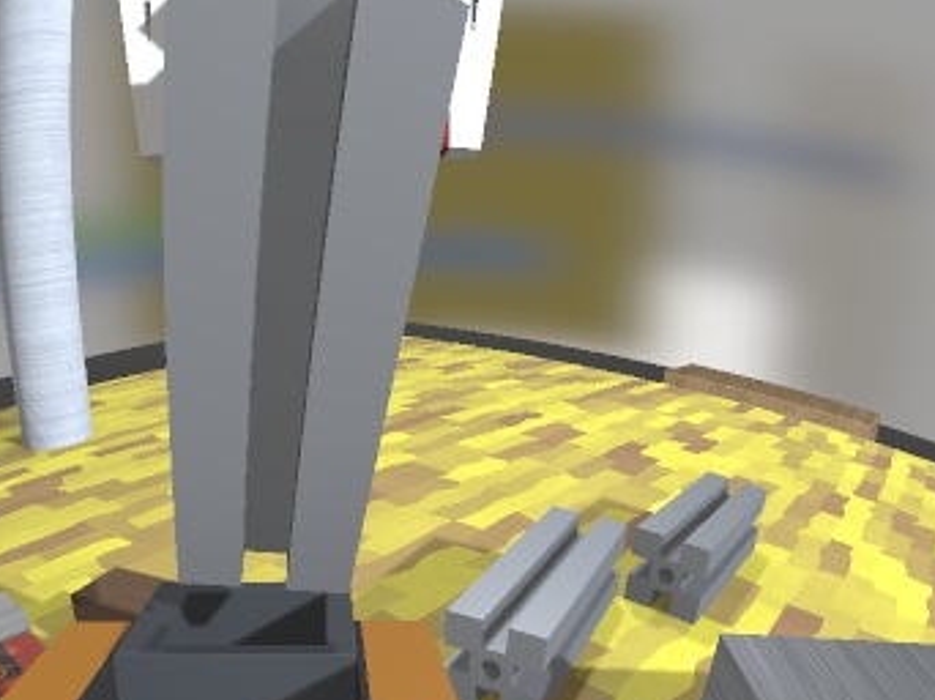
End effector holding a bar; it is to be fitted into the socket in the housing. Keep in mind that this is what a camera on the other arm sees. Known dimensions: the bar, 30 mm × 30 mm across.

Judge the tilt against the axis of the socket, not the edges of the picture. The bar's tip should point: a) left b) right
b
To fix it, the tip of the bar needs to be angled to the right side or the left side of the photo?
It needs to be angled to the right side.
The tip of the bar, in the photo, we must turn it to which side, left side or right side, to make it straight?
right
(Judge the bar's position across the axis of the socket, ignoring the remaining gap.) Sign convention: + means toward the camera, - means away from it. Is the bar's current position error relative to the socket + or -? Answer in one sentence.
The error is +.
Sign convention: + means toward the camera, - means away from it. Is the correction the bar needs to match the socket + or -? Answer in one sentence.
The correction is -.
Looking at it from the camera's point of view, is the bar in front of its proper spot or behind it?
front
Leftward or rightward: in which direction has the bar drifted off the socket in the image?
Rightward
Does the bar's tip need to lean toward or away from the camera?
It needs to lean toward the camera.
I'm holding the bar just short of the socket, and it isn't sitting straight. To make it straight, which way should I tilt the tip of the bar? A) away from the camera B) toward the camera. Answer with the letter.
B
